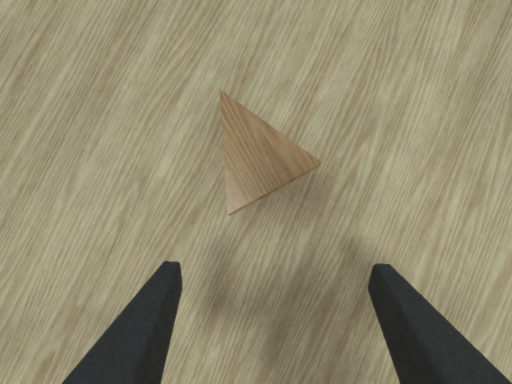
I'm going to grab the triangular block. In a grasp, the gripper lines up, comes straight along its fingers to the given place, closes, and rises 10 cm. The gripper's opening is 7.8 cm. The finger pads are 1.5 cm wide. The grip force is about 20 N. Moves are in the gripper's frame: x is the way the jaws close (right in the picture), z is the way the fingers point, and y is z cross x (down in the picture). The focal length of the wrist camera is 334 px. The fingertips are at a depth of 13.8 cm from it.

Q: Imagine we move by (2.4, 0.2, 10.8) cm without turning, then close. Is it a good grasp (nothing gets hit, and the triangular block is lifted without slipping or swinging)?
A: No.

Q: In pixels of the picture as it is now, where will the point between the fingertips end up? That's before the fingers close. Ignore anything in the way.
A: (302, 170)
